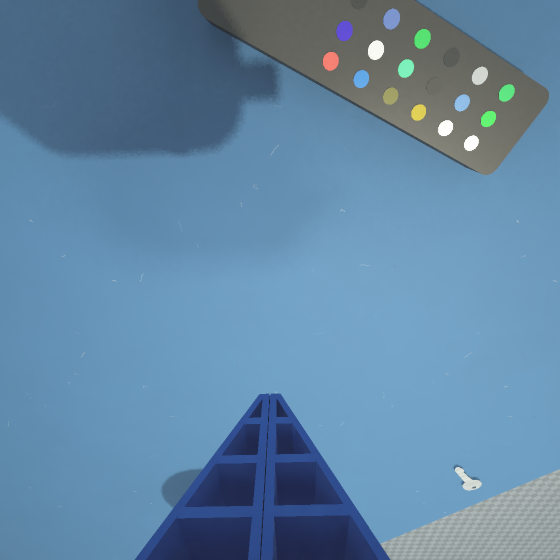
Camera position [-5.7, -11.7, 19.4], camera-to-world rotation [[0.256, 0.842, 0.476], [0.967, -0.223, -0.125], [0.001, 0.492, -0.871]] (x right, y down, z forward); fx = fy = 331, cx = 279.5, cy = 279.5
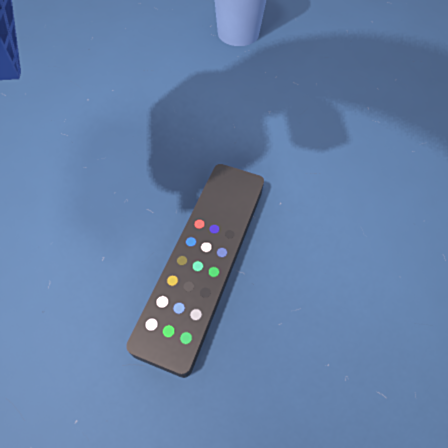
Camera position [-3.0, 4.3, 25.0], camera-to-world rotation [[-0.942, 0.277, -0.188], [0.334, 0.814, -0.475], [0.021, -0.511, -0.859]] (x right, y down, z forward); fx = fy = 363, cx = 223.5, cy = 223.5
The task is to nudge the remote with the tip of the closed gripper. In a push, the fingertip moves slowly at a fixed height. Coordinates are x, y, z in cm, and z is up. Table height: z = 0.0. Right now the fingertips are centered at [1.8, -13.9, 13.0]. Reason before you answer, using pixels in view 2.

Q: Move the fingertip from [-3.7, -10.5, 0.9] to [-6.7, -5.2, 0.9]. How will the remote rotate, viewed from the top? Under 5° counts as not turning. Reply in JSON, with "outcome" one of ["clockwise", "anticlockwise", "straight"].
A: Center of mass: [204, 257]
Path: [162, 224] to [221, 273]
Looking along the push, its line passes 0.2 cm right of the center of mass.
That leaves almost no lever to turn it.
Answer: {"outcome": "straight"}
